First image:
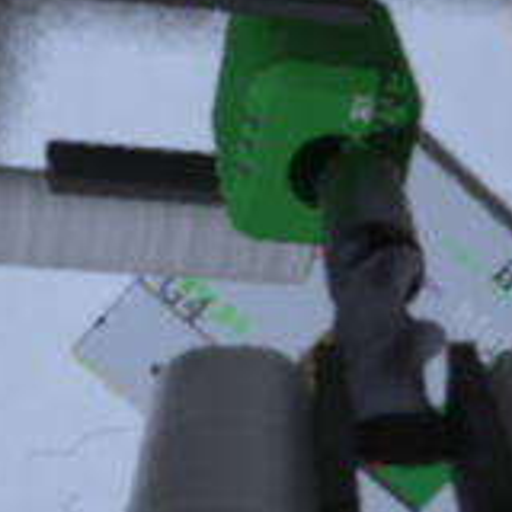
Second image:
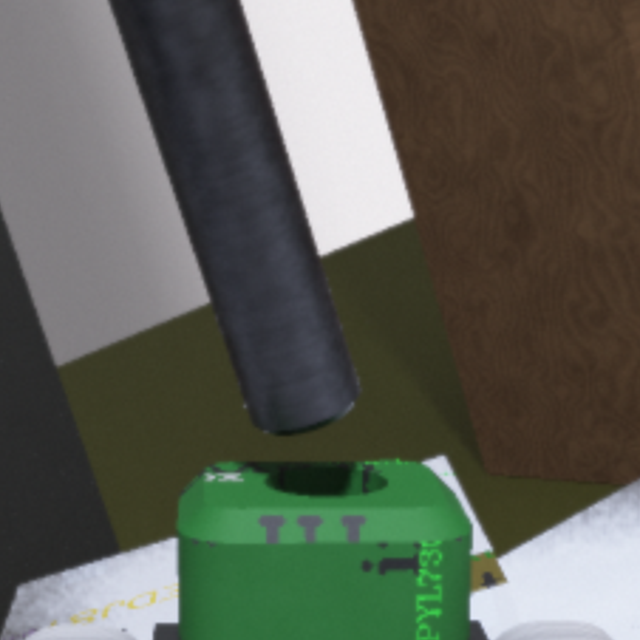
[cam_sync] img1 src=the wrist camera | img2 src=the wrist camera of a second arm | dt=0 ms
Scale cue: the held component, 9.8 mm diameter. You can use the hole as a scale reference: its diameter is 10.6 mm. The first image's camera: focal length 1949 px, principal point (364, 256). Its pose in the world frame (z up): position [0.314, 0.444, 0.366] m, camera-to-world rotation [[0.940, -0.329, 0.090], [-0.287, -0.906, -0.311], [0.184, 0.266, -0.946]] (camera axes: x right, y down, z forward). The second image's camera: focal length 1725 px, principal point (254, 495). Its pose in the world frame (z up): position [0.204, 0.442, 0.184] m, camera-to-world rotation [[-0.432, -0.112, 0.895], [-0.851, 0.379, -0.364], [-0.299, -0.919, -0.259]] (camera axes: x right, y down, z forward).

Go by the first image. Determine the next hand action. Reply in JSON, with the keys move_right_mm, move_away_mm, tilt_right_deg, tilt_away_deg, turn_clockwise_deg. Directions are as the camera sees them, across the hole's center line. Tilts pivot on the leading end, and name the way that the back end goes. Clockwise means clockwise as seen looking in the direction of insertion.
{"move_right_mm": -2.7, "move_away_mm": 0.3, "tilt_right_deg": 1, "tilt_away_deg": 20, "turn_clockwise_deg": 0}

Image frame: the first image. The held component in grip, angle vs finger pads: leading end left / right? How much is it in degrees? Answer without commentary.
0 deg
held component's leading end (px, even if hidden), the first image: (359, 187)
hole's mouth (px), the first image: (331, 172)
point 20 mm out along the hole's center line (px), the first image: (356, 264)
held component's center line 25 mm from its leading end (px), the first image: (369, 237)
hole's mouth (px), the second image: (326, 481)
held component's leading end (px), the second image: (308, 414)
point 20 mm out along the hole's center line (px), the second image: (328, 246)
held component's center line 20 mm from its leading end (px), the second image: (238, 196)
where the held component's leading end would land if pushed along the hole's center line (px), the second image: (308, 475)
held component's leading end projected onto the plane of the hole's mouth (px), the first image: (353, 163)

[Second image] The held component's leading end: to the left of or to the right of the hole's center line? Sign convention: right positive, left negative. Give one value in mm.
-1.5

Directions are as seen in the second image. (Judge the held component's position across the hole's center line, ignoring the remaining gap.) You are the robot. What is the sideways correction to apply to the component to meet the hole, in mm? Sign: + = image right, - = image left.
+1.5 mm
